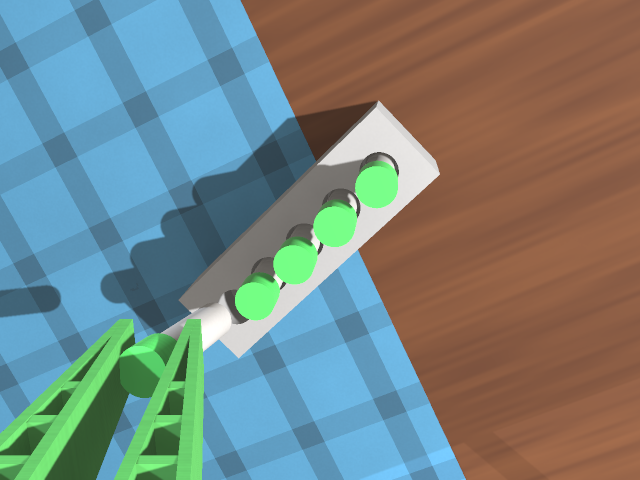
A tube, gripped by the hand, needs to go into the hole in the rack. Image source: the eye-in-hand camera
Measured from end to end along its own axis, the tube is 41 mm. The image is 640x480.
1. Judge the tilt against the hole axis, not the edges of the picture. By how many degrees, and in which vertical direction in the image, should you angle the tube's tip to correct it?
6° up
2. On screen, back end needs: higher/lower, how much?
Lower, 6°
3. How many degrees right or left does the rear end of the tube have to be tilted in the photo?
7° right.
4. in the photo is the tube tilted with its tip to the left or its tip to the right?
right
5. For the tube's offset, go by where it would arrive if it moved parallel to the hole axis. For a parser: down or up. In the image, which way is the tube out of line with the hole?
up
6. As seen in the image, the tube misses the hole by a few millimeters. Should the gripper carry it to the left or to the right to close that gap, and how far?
To the left, 3.0 mm
